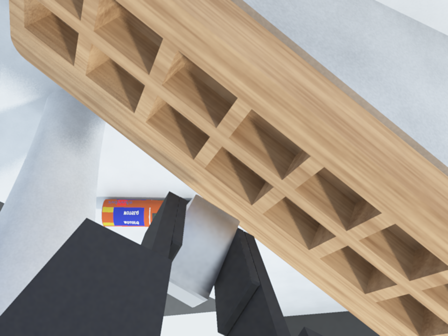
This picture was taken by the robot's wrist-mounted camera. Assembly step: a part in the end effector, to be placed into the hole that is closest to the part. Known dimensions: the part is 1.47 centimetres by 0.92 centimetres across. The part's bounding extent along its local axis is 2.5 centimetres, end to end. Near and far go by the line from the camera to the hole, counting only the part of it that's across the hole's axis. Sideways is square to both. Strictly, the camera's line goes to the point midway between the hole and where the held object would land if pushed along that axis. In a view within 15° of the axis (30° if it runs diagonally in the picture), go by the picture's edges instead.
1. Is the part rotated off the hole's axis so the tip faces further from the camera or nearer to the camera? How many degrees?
1° nearer
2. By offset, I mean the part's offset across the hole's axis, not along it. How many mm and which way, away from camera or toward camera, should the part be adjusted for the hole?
4.1 mm toward the camera.
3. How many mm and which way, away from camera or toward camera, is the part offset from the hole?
4.1 mm away from the camera.
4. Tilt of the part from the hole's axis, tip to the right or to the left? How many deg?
7° left
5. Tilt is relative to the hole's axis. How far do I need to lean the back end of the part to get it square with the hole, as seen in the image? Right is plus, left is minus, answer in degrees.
-7°
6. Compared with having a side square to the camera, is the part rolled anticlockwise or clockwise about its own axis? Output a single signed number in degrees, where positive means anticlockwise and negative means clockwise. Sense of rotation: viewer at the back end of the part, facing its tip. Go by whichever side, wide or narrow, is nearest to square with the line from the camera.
-11
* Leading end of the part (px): (212, 212)
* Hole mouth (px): (237, 177)
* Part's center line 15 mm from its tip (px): (191, 257)
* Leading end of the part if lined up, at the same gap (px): (217, 206)
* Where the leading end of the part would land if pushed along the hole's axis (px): (232, 183)
